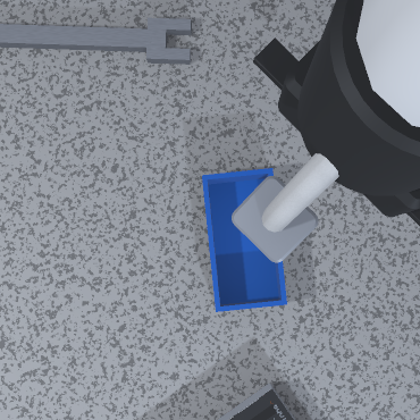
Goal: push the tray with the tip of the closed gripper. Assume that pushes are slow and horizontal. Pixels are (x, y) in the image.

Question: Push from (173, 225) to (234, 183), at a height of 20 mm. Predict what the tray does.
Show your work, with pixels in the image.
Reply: In the image, it goes mostly right.
The center of mass is at (243, 240).
The push's line passes above the center of mass.
Pushing right, above the center of mass, turns it clockwise.
Answer: It slides, and turns clockwise by about 30° (seen from above).
